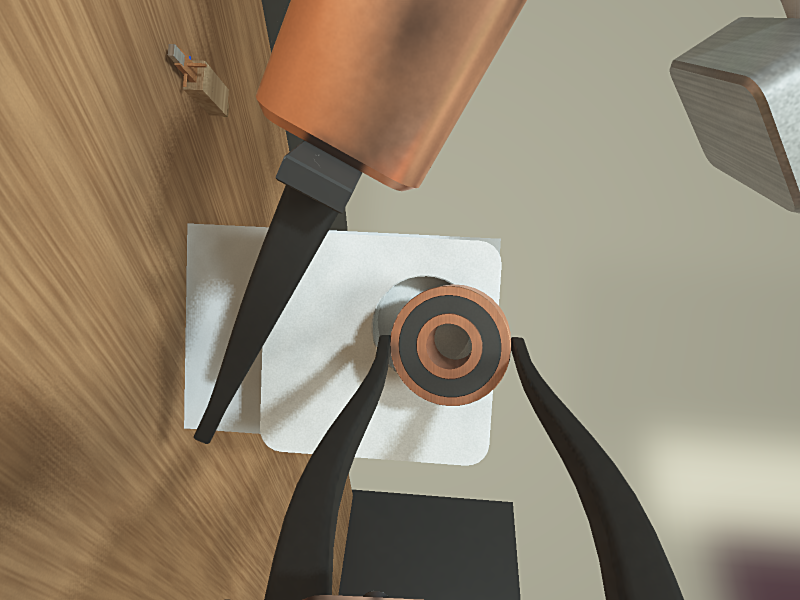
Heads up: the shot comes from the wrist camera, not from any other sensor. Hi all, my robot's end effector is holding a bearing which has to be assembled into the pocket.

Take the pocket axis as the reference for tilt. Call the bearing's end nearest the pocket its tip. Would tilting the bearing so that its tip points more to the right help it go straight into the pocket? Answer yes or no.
no
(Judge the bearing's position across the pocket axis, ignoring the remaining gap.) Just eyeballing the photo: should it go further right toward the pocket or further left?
It should go further left.
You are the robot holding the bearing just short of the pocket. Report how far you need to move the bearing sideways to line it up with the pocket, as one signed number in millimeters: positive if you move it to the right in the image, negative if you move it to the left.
-13.0 mm
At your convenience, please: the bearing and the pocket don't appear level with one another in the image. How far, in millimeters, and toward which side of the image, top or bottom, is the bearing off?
Toward the bottom, 2.9 mm
